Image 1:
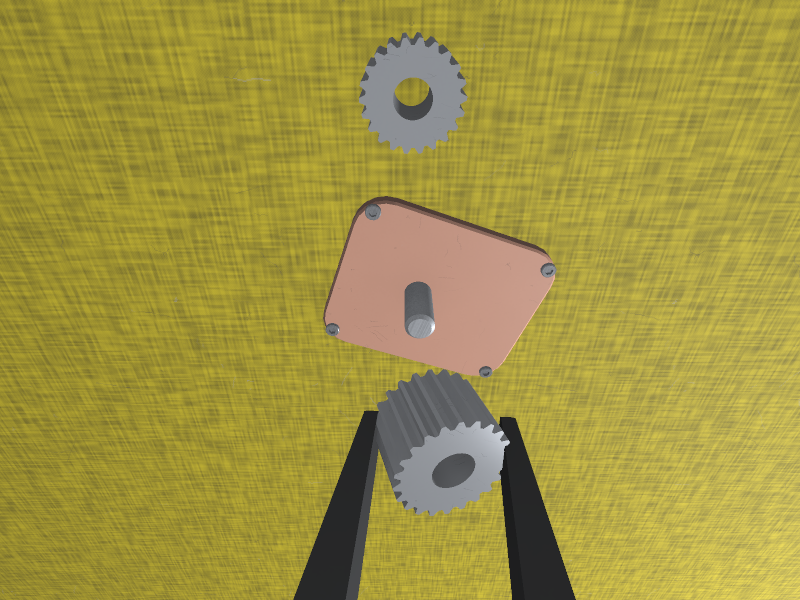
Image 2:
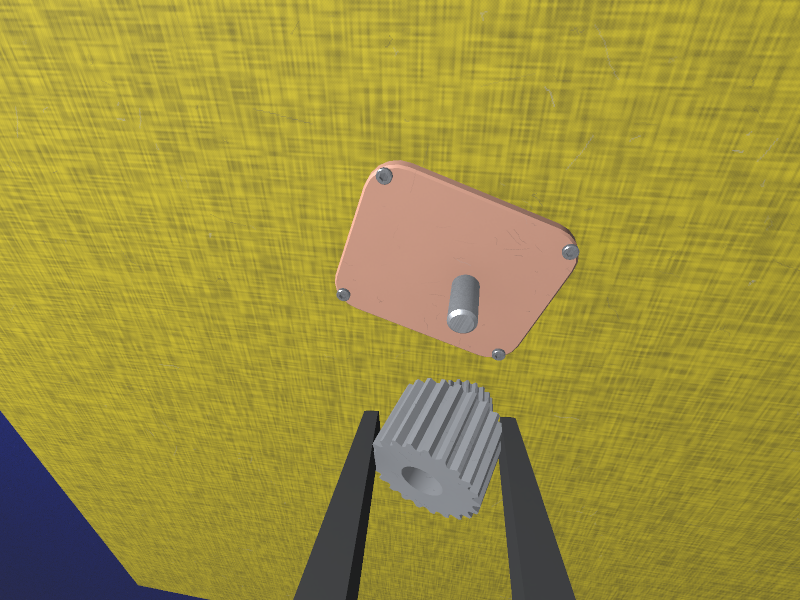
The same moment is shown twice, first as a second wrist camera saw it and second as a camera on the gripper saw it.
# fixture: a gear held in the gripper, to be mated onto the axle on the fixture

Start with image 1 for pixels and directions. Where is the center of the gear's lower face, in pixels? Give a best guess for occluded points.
(425, 414)
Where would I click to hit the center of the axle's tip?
(419, 328)
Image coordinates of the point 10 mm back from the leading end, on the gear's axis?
(438, 440)
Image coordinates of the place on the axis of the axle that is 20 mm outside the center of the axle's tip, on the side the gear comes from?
(422, 368)
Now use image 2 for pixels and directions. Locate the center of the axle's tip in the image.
(461, 323)
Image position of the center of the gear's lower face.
(452, 417)
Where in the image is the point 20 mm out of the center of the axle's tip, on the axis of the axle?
(457, 366)
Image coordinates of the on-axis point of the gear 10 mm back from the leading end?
(437, 447)
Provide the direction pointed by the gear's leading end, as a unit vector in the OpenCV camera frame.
[0.45, -0.60, 0.66]
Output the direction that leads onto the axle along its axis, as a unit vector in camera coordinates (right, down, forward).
[0.17, -0.59, 0.79]
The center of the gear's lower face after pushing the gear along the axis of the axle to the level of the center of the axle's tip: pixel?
(461, 325)
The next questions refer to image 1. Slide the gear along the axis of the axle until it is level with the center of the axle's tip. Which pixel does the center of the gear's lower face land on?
(420, 326)
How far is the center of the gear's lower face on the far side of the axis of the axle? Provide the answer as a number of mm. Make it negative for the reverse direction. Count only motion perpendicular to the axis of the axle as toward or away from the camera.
-1
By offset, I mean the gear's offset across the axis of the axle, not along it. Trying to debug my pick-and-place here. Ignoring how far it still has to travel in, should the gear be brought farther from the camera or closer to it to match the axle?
Farther
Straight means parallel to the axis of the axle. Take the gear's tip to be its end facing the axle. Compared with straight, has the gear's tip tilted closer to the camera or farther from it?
Farther from the camera.
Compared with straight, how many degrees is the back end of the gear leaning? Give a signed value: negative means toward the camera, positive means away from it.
-4°
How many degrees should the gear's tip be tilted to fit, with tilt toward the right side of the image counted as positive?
17°
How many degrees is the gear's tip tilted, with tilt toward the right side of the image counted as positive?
-17°
